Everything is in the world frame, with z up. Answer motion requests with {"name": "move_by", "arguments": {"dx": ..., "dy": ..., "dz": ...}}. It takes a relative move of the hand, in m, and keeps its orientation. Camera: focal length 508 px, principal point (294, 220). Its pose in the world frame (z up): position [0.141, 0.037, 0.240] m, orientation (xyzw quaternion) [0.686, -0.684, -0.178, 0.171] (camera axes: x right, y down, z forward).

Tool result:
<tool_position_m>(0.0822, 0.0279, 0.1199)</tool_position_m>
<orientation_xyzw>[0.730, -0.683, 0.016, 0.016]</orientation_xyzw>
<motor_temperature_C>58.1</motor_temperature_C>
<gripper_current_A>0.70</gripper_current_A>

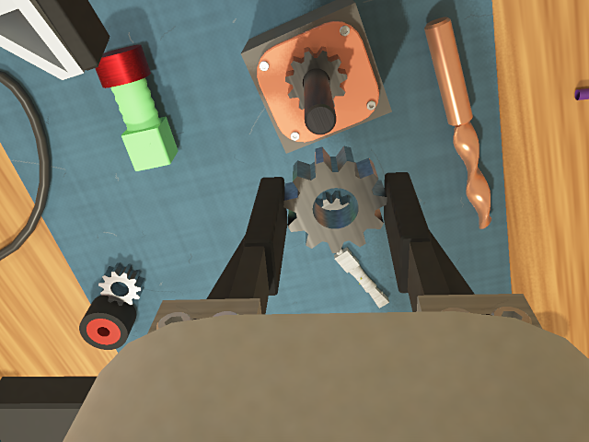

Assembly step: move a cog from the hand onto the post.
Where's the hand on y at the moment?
0.0279
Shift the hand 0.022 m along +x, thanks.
{"name": "move_by", "arguments": {"dx": 0.0220, "dy": 0.0000, "dz": 0.0000}}
